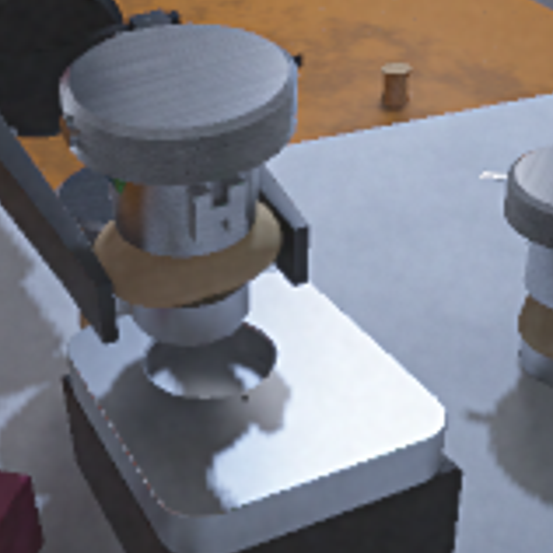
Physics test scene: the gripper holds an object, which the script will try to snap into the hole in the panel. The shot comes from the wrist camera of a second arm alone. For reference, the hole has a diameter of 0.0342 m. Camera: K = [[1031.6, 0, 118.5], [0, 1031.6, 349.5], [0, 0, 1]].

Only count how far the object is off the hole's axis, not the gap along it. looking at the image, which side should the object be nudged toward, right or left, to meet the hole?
right
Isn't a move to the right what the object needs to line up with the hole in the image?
Yes
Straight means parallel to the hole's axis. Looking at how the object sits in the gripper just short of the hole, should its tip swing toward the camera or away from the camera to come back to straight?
Its tip should swing 6° toward the camera.
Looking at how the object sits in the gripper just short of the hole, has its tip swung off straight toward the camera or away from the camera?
Its tip has swung 6° away from the camera.
